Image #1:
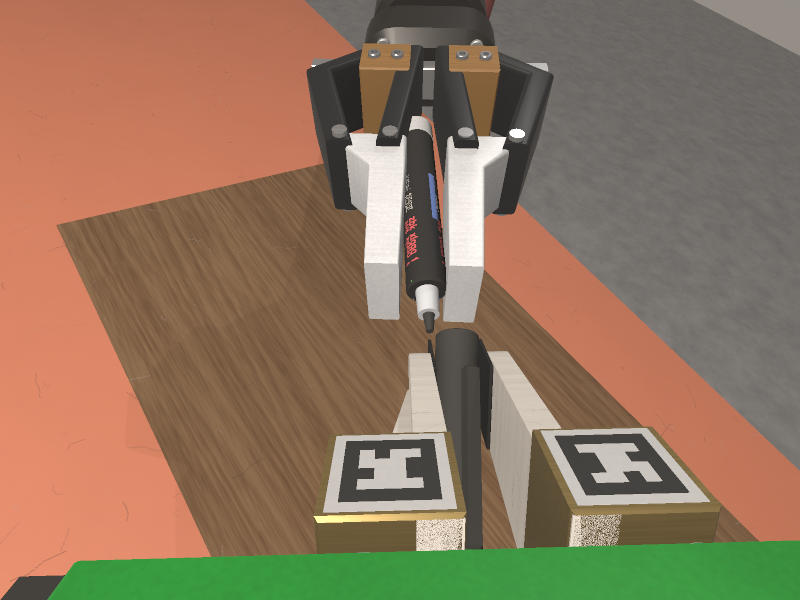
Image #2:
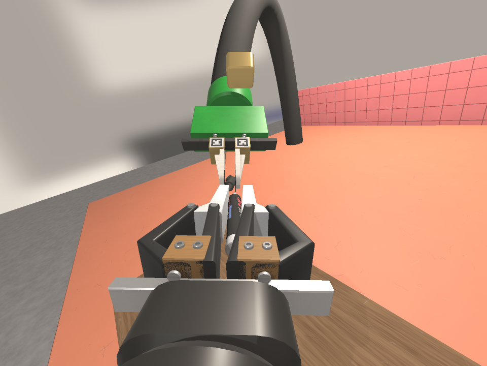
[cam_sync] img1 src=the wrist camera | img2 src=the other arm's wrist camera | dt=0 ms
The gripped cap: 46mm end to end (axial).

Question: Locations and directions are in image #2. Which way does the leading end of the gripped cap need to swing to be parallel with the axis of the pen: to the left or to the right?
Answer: right
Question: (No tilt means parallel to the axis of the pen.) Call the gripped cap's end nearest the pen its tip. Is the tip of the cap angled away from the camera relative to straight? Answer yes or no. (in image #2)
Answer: no
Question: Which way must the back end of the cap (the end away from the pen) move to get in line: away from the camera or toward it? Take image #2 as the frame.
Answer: Toward it
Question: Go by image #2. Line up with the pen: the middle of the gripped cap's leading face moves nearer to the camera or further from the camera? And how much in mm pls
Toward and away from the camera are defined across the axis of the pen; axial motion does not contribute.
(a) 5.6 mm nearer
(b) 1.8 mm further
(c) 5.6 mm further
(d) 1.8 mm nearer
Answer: c
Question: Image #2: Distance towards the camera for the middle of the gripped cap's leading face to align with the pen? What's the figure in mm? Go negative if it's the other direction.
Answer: -5.6
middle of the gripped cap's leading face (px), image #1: (457, 336)
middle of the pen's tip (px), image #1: (429, 331)
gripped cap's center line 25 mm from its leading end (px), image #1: (457, 445)
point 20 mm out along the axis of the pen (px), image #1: (435, 405)
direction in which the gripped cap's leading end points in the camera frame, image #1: [0.05, -0.90, 0.44]
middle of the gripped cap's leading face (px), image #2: (228, 186)
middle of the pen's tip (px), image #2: (234, 193)
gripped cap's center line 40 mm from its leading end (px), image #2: (232, 181)
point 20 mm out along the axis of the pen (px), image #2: (234, 186)
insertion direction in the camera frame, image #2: [0.05, 0.32, -0.94]
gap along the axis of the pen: 5.3 mm
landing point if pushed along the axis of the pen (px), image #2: (228, 188)
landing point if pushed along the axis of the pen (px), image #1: (455, 317)
